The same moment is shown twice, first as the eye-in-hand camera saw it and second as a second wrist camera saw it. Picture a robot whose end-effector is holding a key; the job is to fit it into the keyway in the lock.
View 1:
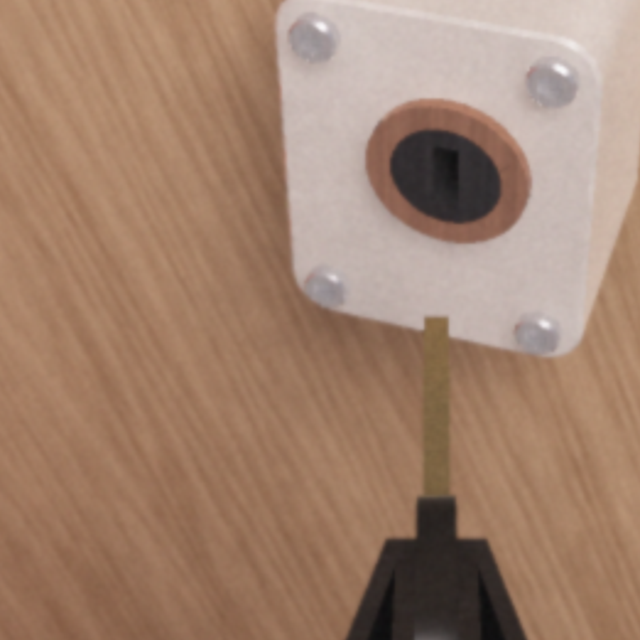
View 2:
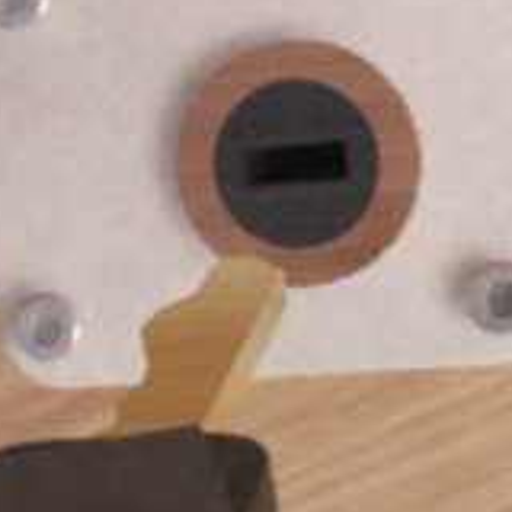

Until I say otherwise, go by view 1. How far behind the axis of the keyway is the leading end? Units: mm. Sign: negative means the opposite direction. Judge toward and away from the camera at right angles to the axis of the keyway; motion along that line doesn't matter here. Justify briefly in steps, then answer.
View 1: leading end at (436,324), keyway at (445,177)
View 2: leading end at (237,274), keyway at (295,164)
Let g be the gap along the axis, d the offset away from view 1's camera, and s the offset to the right in view 1
s ≈ 6.3 mm
In view 1 it looks 14.7 mm out along the axis: 0.67 g + 0.74 d - 0.02 s = 14.7
In view 2 it looks 5.5 mm out along the axis: 0.23 g + 0.89 d + 0.4 s = 5.5
Solving: g = 25.8 mm, d = -3.3 mm
Answer: -3.3
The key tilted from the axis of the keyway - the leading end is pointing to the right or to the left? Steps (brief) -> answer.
Leading end at (436,324)
30 mm back along its center line: (436,549)
If it were straight, that would be at (340,535)
The difference has a component of 92.0 px to the right
At about 10.59 px/mm, that's 92.0 / 10.59 = 8.7 mm
Its tail end leans asin(8.7 / 30) = 17° that way, so its leading end points to the left
Answer: Left
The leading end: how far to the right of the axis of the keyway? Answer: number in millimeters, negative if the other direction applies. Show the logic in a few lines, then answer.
Leading end at (436,324), keyway at (445,177)
Gap along the axis ≈ 25.5 mm
Pushed straight in, it lands at (500,182)
Its miss has a component of 52.3 px to the right
Scale that way ≈ 8.31 px/mm
Offset = 52.3 / 8.31 = 6.3 mm
Answer: 6.3
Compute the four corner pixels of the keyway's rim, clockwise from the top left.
(432,145), (458,150), (457,207), (432,202)
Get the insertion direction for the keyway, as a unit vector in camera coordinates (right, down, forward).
[0.30, -0.61, 0.73]
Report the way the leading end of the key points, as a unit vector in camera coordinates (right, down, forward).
[0.00, -0.65, 0.76]
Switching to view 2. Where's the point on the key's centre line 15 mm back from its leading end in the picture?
(188,363)
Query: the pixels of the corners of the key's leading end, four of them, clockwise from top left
(218,258), (251,256), (257,289), (224,292)
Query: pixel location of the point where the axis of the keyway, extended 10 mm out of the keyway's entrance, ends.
(267,169)
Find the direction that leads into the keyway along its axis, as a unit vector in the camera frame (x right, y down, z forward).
[0.30, -0.07, 0.95]
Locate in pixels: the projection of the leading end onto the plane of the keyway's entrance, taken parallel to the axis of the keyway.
(313,246)
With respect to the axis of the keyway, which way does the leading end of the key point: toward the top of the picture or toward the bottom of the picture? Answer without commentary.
Up
